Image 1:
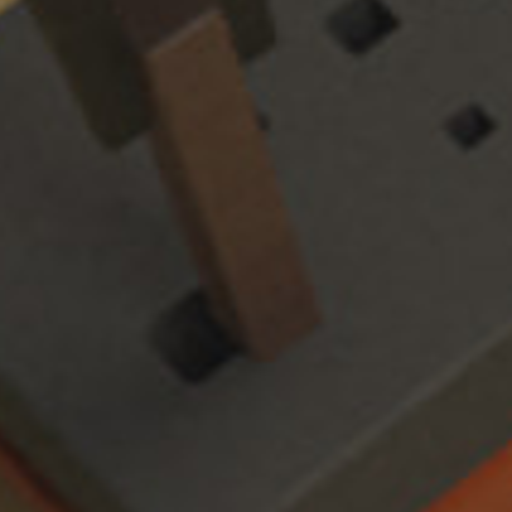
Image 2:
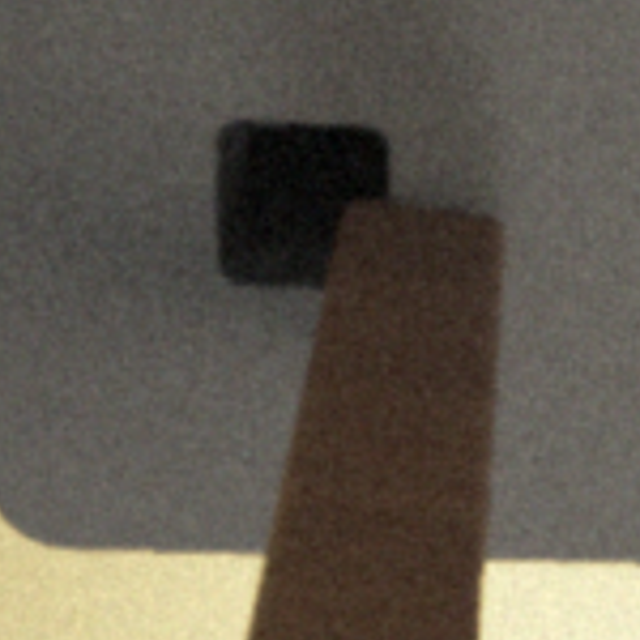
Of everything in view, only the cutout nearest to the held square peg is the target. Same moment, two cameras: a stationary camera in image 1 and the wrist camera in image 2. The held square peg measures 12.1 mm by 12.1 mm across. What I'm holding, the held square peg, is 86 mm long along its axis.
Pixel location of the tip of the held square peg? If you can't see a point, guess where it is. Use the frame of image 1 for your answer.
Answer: [268, 316]
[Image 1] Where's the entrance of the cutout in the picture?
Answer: [199, 334]
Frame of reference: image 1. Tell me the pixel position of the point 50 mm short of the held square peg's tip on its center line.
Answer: [206, 141]
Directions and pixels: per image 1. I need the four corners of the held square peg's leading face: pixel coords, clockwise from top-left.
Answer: [213, 310], [278, 265], [324, 322], [258, 367]
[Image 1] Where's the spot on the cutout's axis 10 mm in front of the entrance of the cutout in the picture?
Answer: [185, 295]
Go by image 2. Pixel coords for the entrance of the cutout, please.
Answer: [303, 207]
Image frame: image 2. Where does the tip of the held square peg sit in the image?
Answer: [419, 280]
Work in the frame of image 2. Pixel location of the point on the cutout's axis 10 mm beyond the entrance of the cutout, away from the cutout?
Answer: [293, 252]
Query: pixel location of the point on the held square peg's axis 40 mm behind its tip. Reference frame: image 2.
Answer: [377, 570]
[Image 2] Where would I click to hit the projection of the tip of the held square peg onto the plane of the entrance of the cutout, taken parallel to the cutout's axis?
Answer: [419, 276]
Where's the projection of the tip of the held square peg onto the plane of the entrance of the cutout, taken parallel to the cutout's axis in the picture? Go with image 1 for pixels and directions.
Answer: [269, 319]
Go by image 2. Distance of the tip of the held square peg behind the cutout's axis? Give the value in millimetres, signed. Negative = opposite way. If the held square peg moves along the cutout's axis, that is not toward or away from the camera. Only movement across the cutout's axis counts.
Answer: 4.0
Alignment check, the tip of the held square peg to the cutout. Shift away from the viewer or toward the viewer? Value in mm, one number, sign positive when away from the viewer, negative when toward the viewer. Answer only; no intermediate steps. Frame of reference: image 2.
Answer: -4.0
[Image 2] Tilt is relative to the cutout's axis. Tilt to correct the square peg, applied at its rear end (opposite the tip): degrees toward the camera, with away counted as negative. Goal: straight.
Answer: 5°
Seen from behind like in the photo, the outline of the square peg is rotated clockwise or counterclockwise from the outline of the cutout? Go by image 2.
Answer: clockwise
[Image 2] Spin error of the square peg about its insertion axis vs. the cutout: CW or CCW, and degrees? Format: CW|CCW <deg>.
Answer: CW 4
